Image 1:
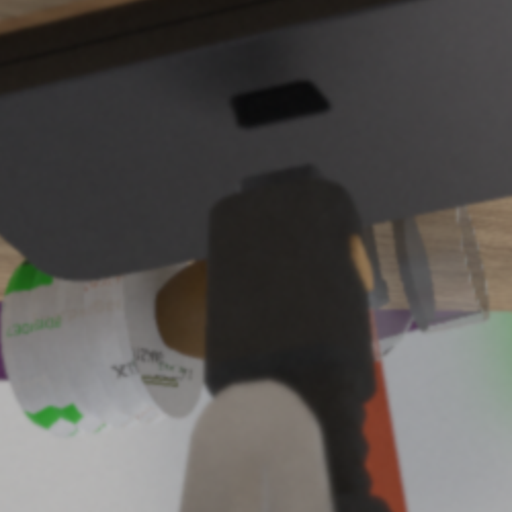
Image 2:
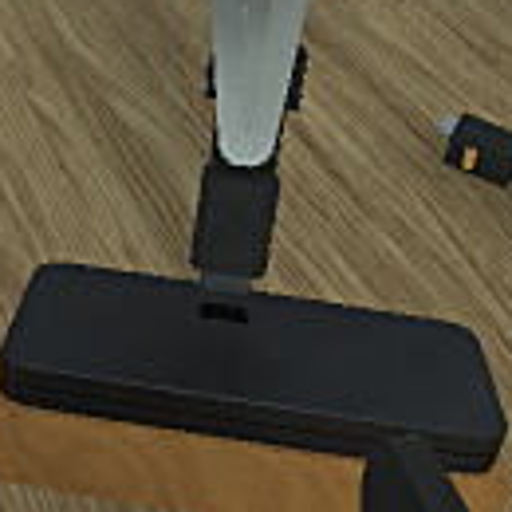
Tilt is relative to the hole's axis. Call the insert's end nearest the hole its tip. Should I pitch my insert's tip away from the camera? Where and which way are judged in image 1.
No.
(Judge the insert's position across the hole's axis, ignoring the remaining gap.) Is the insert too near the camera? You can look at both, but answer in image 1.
No
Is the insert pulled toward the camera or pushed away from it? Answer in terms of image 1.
pushed
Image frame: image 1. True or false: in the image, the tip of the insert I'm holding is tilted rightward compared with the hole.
True
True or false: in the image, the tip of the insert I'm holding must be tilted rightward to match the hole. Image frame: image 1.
False
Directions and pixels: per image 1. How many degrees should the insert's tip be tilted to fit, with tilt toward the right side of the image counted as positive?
-2.3°
